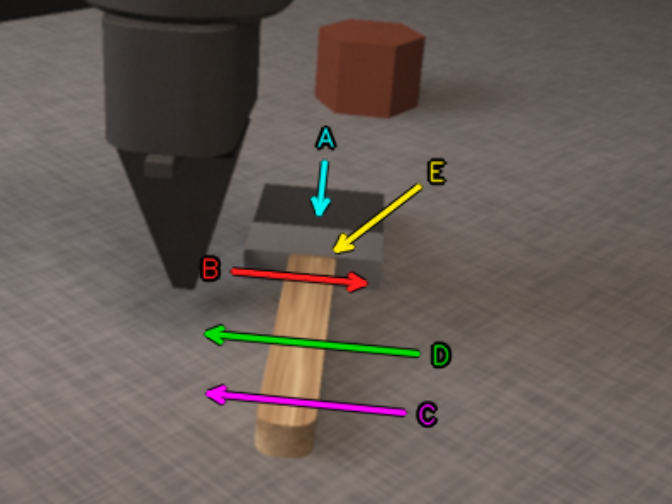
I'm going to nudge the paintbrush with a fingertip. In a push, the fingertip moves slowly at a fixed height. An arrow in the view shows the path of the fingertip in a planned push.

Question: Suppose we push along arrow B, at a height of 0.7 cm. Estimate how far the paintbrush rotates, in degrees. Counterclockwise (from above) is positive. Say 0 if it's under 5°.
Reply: 19
